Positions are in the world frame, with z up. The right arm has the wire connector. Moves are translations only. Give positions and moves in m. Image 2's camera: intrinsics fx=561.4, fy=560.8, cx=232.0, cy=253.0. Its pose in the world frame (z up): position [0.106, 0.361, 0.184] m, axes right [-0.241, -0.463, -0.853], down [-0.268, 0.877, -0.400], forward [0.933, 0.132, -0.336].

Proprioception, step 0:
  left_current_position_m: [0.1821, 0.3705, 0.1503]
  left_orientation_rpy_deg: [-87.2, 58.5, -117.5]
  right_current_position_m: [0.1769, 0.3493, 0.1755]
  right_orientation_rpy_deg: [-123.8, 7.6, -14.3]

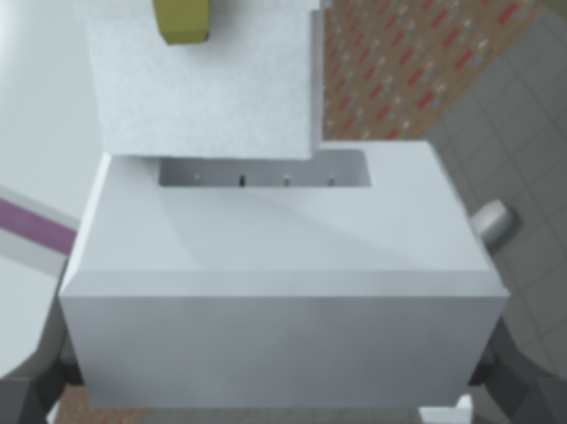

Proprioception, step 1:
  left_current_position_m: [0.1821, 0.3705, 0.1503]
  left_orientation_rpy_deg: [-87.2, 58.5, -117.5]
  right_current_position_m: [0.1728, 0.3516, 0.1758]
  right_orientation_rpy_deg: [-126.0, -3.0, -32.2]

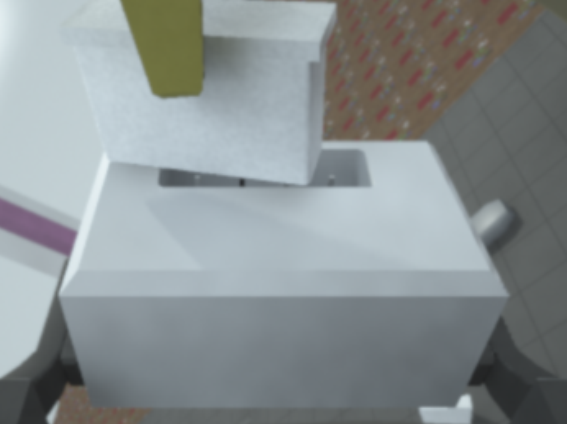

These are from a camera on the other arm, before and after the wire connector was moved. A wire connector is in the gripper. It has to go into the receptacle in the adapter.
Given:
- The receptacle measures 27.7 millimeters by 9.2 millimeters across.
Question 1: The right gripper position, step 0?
[0.1769, 0.3493, 0.1755]

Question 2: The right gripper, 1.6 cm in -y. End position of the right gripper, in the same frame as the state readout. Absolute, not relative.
[0.1728, 0.3356, 0.1758]

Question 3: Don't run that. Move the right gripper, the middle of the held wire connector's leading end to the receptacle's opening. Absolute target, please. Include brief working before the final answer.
Now at [0.1728, 0.3516, 0.1758]
Move by [-0.0005, -0.0017, -0.0070]
x: 0.1728 - 0.0005 = 0.1723
y: 0.3516 - 0.0017 = 0.3499
z: 0.1758 - 0.0070 = 0.1688
Answer: [0.1723, 0.3499, 0.1688]
